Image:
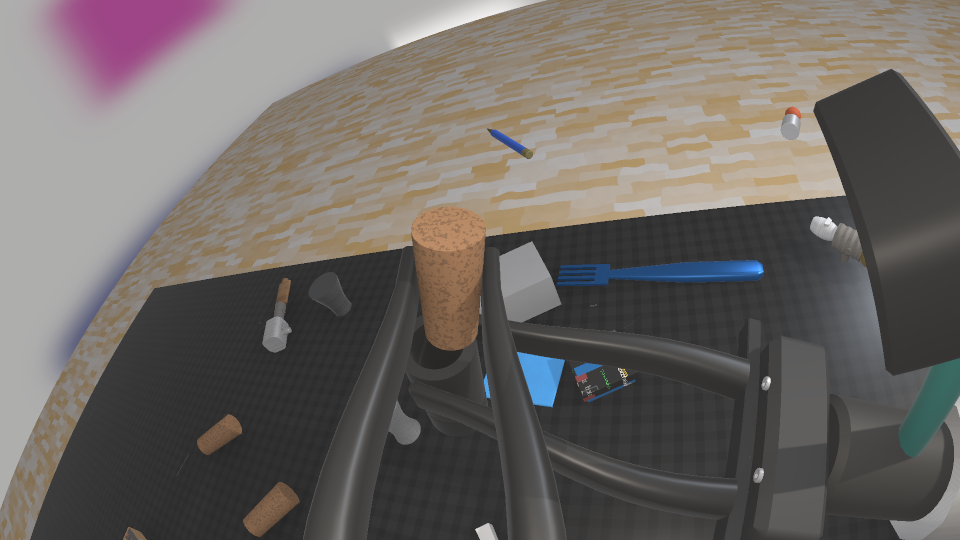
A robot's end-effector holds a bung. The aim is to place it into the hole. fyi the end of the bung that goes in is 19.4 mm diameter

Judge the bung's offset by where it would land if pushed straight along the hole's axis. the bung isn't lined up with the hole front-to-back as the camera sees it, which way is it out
forward, toward the camera
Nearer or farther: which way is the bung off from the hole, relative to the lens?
Nearer
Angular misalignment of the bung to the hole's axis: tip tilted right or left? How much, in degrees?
left, 8 deg
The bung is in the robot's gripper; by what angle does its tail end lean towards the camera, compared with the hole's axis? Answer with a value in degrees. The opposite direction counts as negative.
-7
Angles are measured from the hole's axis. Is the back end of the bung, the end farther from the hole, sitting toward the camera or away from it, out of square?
Away from it
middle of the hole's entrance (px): (436, 344)
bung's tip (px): (451, 329)
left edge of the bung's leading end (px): (425, 334)
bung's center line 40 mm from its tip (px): (448, 235)
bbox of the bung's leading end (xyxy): [425, 310, 477, 350]
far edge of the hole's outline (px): (430, 322)
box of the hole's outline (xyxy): [408, 320, 464, 369]
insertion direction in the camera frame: [0.08, 0.63, 0.77]
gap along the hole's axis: 9.8 mm
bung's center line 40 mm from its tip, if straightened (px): (431, 251)
